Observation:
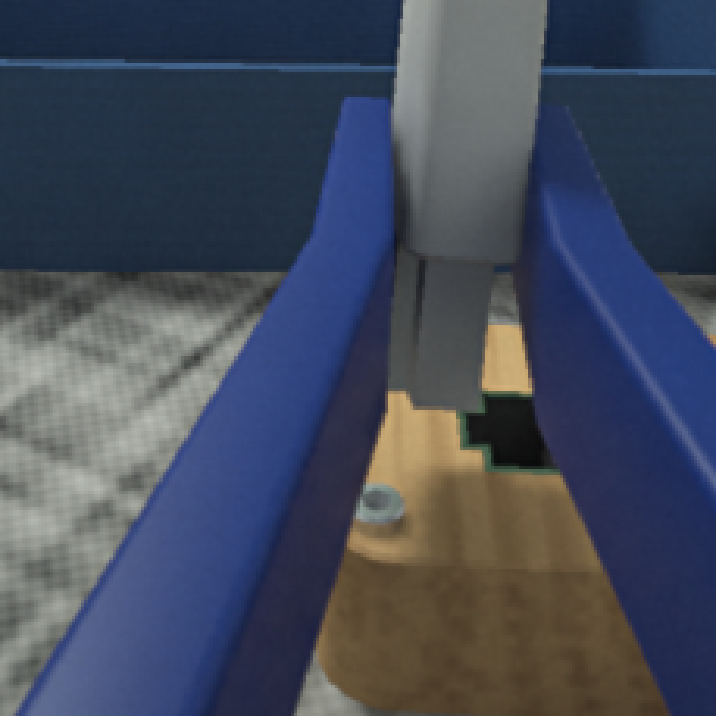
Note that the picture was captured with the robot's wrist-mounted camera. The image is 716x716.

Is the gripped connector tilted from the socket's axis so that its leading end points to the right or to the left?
Left
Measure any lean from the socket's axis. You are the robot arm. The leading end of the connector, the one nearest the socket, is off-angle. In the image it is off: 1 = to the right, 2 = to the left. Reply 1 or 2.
2
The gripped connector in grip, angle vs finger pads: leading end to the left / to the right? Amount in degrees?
Left, 4 degrees
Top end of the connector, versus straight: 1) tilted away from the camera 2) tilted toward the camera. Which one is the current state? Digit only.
1
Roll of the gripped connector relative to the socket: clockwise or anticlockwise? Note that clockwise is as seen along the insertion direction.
Anticlockwise
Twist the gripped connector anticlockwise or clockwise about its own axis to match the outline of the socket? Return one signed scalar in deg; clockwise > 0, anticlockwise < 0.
8
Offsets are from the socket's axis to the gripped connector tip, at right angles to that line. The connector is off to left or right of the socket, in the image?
Left
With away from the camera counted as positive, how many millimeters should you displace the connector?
9 mm
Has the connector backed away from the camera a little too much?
No
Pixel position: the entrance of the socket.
(520, 431)
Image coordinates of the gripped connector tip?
(432, 384)
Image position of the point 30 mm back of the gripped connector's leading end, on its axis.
(464, 86)
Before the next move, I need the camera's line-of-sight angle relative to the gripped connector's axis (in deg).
67 degrees
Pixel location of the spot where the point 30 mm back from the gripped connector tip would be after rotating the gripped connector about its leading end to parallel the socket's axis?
(446, 99)
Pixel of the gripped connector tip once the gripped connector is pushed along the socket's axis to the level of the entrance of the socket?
(428, 476)
